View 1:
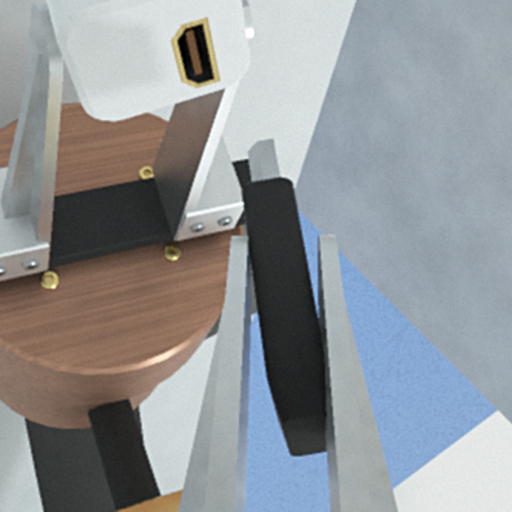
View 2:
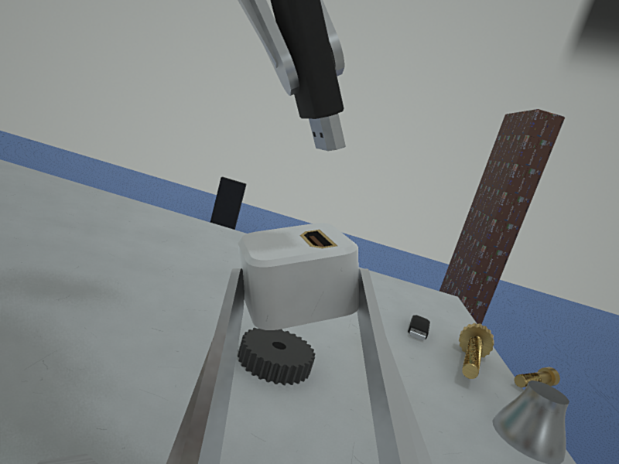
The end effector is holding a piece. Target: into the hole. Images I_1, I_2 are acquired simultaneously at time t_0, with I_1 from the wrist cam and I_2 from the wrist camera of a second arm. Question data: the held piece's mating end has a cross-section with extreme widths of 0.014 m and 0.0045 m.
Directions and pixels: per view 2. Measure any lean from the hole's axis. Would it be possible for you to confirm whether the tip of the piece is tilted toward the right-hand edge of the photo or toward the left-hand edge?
It is tilted toward the right-hand edge.

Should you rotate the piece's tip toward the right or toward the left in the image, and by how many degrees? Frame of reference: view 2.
Toward the left, 11°

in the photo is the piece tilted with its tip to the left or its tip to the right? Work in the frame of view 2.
right

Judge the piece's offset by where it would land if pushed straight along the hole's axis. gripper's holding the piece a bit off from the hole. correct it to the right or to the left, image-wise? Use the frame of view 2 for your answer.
to the left

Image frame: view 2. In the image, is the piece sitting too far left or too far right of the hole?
Right

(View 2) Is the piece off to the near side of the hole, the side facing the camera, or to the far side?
near
